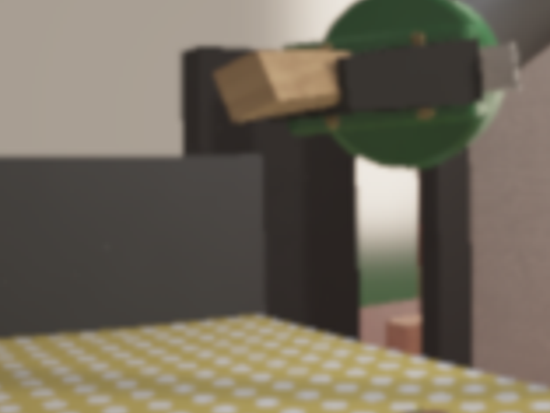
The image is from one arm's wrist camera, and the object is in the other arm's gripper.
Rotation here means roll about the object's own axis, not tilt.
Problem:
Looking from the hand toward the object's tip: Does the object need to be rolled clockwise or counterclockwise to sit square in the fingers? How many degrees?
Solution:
counterclockwise, 19°
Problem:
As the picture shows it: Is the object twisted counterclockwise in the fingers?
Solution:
yes
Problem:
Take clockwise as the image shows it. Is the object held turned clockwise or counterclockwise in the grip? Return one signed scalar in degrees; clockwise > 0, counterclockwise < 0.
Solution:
-19
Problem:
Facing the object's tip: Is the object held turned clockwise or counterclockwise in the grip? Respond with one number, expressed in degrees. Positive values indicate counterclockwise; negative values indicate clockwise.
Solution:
19
